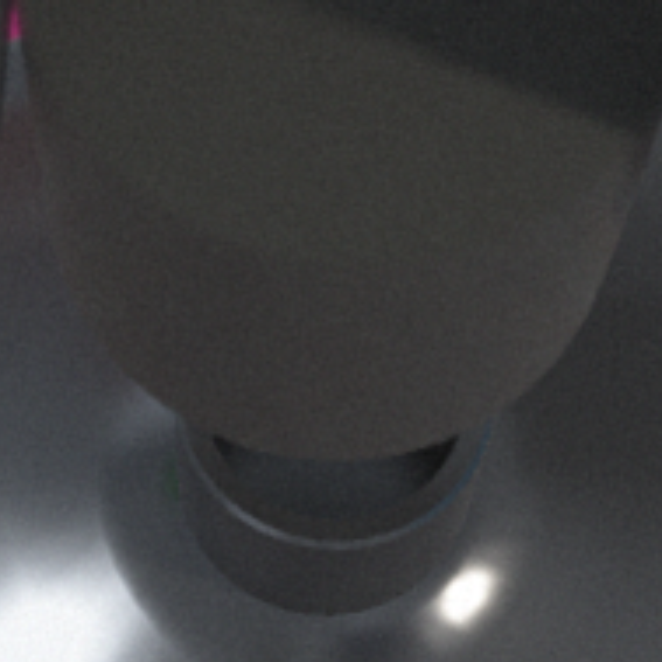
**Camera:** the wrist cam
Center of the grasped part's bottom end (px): [333, 186]
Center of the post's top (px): [335, 390]
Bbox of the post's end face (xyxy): [173, 235, 495, 547]
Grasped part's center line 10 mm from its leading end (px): [344, 71]
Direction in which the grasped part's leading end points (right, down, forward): [-0.04, 0.15, 0.99]
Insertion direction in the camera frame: [-0.04, 0.15, 0.99]
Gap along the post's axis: 27 mm
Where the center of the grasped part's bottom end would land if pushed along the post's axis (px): [310, 409]

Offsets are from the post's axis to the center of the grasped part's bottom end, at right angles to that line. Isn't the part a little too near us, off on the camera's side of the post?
Yes

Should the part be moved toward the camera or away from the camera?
away from the camera

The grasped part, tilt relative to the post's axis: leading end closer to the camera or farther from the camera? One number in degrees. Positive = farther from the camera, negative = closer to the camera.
0.0

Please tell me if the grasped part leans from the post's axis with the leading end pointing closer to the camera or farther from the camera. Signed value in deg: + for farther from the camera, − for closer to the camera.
0.0
